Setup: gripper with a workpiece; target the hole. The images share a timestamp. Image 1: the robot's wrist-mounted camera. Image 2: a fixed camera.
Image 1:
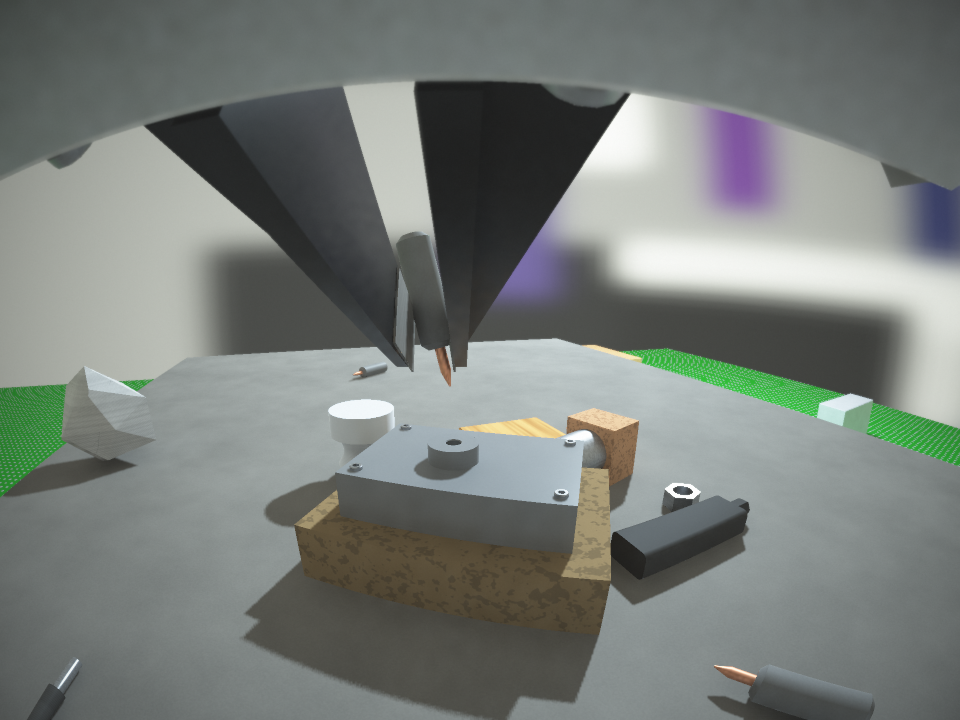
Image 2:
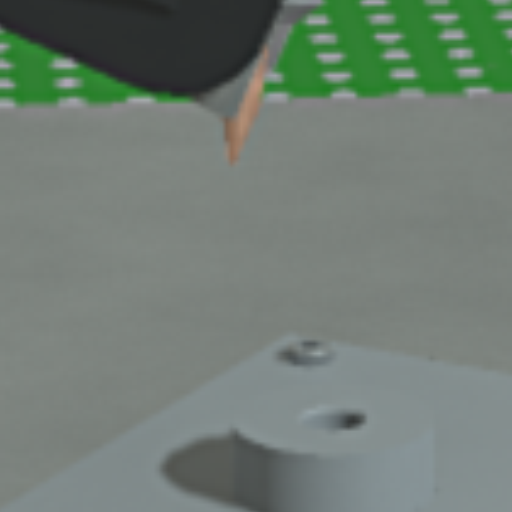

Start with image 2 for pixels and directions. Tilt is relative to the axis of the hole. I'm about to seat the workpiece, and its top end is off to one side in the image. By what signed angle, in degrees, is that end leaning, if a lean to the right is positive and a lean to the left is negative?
9.1°
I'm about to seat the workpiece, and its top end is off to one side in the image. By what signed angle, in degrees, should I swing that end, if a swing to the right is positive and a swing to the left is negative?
-9.1°
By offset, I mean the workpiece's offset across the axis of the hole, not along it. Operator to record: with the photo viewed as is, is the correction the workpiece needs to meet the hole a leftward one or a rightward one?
Rightward
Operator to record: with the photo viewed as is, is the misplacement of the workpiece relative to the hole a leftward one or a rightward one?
Leftward
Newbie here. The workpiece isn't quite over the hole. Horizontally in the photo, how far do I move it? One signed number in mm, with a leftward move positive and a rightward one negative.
-9 mm
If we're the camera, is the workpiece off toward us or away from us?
away from us
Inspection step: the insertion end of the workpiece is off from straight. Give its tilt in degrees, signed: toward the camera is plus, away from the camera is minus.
13.0°
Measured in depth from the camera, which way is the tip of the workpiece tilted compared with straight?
Toward the camera
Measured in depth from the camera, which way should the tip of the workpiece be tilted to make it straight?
Away from the camera
